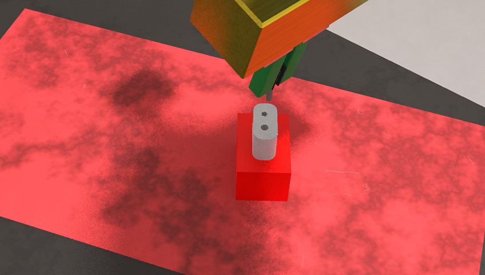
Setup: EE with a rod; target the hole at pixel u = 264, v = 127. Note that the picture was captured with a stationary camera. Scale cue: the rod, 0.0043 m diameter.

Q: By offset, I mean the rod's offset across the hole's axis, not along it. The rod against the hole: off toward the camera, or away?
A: away

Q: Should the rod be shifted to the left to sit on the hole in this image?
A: Yes
